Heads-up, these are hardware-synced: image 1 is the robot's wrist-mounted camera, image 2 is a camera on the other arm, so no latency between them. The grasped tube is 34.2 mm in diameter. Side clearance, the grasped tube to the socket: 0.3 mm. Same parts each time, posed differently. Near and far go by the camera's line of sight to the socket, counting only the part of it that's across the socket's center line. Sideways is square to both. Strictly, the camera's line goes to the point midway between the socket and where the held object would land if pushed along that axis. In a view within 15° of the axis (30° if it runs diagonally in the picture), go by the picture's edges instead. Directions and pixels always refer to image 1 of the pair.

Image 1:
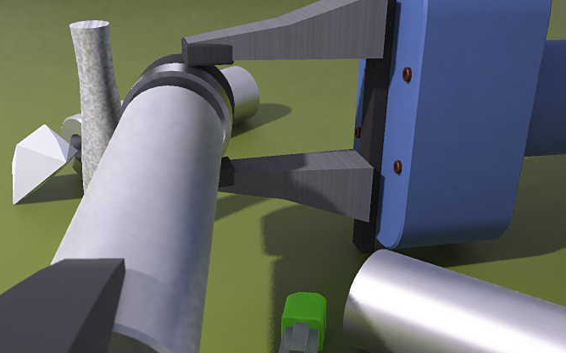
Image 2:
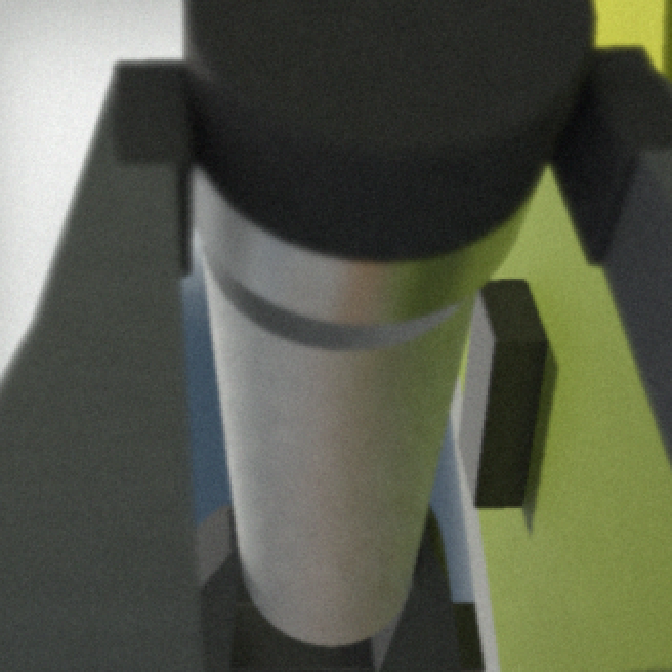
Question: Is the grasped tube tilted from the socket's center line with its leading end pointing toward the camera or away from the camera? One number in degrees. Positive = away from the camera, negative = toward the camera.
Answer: -4
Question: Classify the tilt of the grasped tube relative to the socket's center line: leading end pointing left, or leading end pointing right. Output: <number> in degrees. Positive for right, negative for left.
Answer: -2
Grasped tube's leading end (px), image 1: (171, 136)
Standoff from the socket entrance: 10 mm

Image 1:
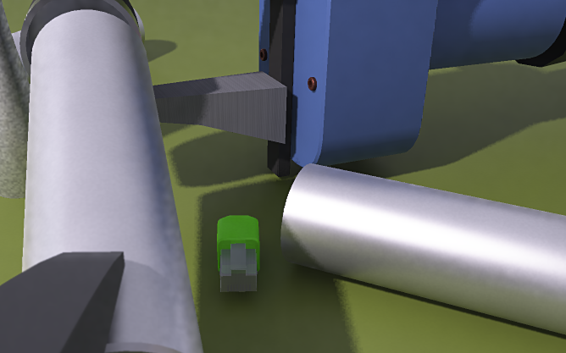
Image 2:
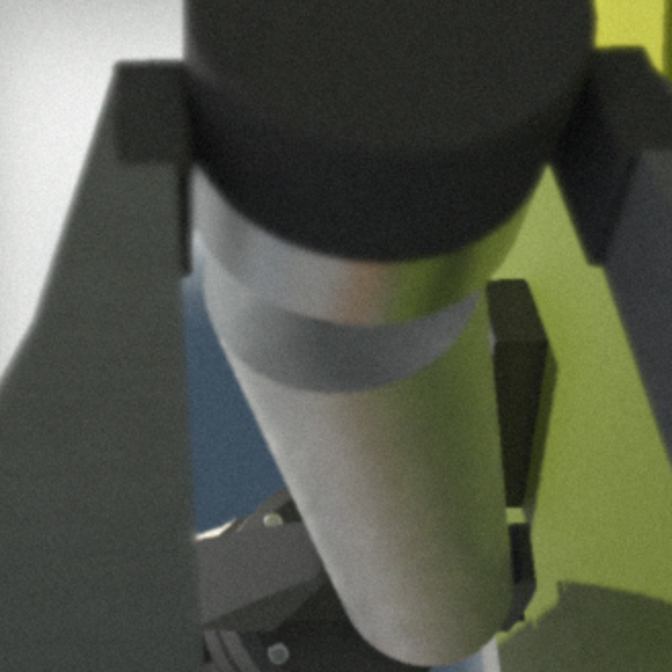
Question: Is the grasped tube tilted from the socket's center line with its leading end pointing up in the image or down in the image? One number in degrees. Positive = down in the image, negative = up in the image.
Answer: -14
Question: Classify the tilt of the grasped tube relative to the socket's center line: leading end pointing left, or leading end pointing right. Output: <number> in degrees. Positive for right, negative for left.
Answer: -1
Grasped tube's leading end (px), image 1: (91, 63)
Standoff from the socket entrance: 16 mm
